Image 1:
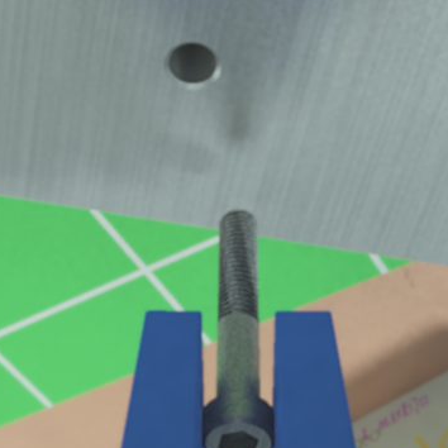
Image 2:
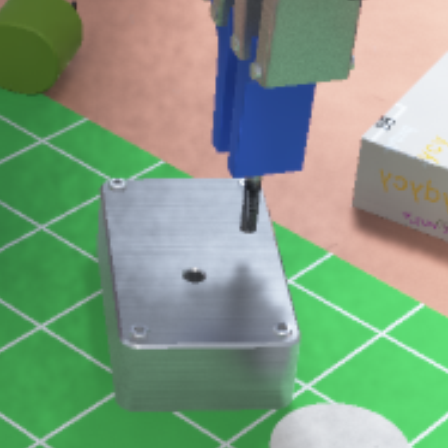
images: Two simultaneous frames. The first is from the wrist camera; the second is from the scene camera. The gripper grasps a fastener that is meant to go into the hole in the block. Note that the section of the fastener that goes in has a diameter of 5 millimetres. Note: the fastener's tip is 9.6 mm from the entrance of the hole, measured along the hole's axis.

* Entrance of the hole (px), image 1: (192, 65)
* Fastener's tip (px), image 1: (238, 222)
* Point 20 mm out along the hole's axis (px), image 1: (186, 163)
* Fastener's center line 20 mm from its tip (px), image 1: (238, 339)
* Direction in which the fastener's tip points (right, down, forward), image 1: [0.01, -0.57, 0.82]
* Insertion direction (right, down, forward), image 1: [0.01, -0.57, 0.82]
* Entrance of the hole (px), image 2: (194, 275)
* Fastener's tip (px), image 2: (247, 229)
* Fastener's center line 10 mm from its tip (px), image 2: (251, 201)
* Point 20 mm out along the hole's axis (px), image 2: (199, 218)
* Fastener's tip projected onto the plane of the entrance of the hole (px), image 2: (245, 256)
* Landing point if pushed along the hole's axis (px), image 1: (238, 175)

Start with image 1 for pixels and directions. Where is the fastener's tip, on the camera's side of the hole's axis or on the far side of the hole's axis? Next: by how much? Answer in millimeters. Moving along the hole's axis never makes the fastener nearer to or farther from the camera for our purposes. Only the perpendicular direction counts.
17.7 mm to the far side

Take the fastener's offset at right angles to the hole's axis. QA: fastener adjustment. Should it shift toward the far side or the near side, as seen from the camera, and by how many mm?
Near side, 17.7 mm

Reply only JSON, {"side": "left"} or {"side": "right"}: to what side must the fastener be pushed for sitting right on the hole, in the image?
{"side": "left"}

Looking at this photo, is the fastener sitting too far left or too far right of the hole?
It's sitting too far right.

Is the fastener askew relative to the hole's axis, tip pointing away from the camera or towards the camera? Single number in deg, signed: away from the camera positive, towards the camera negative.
0.0

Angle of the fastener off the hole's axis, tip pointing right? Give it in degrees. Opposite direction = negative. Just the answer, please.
0.0

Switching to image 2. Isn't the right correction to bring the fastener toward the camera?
Yes

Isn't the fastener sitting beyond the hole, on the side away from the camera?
Yes
